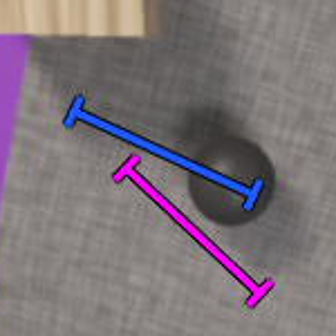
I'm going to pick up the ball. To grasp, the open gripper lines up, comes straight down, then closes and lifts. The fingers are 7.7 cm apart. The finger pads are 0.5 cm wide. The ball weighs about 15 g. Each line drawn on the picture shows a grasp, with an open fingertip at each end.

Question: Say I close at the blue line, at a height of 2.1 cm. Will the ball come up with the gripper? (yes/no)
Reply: no
